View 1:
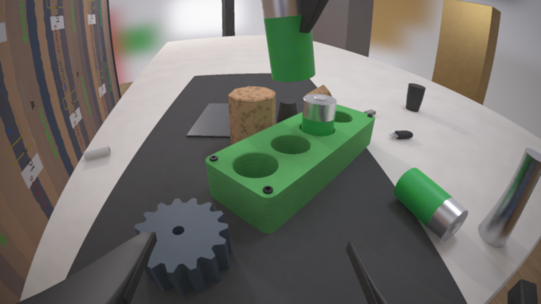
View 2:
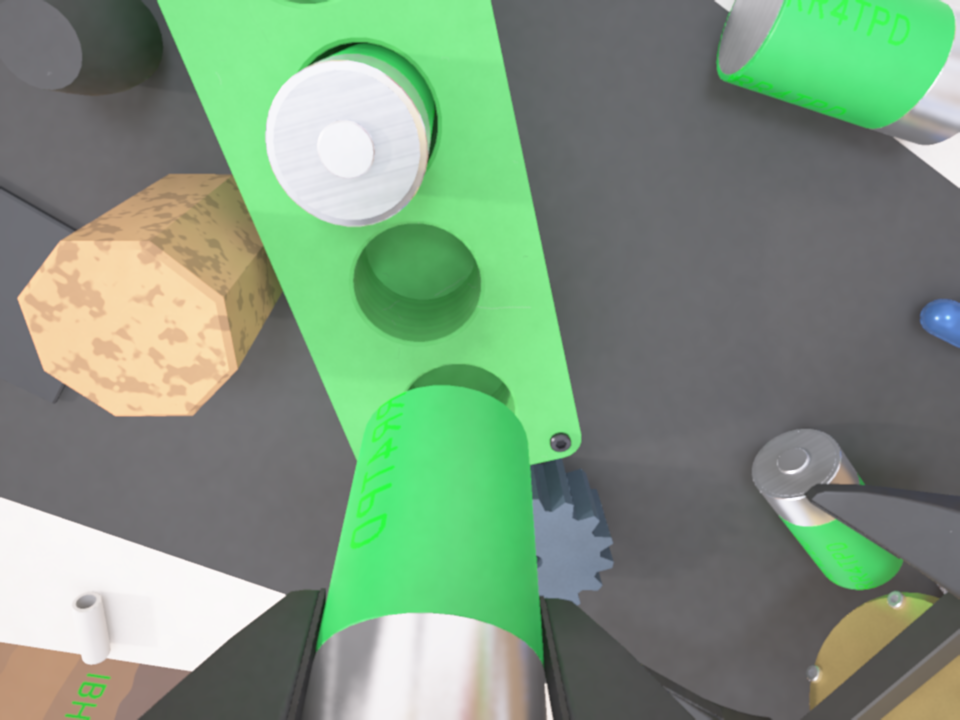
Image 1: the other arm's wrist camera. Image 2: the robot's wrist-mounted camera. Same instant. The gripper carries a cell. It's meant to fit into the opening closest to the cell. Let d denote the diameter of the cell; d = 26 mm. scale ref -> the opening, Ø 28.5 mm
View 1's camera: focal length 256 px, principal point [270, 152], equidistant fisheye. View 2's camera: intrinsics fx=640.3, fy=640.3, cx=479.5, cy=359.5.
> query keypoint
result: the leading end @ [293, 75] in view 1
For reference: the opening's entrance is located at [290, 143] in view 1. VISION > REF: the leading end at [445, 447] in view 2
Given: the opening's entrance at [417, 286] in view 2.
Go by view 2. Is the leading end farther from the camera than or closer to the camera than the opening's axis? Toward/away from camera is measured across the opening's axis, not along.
Farther

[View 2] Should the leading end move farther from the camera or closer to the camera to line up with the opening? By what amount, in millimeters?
5.5 mm closer

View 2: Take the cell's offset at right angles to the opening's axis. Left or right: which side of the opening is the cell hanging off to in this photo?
right

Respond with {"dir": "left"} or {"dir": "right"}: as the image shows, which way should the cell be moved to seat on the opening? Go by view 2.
{"dir": "left"}

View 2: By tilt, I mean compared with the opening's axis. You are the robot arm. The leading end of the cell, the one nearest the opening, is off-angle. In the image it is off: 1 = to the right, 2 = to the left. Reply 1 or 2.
1

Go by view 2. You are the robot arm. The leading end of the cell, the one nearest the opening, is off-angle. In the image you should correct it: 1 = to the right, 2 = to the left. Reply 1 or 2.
2

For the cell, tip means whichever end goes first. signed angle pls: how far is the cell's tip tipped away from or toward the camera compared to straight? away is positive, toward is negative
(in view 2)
-8°

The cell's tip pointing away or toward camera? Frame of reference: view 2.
toward
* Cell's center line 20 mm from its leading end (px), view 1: [290, 42]
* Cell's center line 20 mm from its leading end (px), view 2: [438, 554]
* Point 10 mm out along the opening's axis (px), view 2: [415, 305]
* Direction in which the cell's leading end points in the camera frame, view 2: [0.01, -0.61, 0.79]
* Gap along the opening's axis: 50.8 mm
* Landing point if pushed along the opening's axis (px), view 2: [447, 311]
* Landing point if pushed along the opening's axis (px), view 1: [289, 149]
